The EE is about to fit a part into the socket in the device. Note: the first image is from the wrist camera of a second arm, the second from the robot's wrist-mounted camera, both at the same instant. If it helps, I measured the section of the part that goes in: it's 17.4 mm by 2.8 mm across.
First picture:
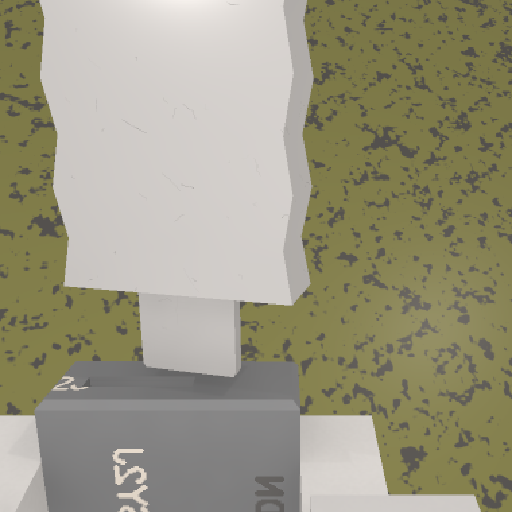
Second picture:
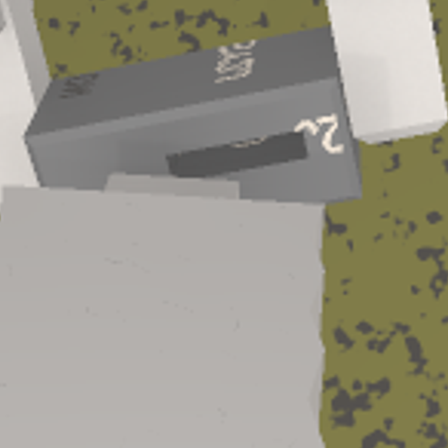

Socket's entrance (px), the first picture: (139, 381)
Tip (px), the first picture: (192, 369)
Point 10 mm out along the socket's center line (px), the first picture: (135, 327)
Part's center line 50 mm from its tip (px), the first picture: (177, 65)
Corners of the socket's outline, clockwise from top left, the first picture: (89, 376), (195, 376), (192, 386), (81, 386)
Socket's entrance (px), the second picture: (237, 156)
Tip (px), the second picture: (175, 185)
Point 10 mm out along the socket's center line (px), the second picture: (232, 189)
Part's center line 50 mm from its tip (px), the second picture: (126, 399)
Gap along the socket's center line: 2 mm
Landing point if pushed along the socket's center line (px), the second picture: (176, 180)
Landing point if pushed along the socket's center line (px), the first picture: (192, 377)
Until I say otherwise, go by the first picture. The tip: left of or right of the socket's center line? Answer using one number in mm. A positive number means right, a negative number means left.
9
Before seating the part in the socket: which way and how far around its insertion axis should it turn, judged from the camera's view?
counterclockwise 15°
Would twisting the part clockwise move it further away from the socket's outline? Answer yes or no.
Yes
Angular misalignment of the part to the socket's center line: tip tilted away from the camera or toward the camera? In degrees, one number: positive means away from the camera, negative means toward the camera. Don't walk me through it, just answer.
0
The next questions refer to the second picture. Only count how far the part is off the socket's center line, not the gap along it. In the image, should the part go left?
No
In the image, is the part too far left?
Yes
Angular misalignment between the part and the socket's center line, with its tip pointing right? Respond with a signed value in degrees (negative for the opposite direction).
0
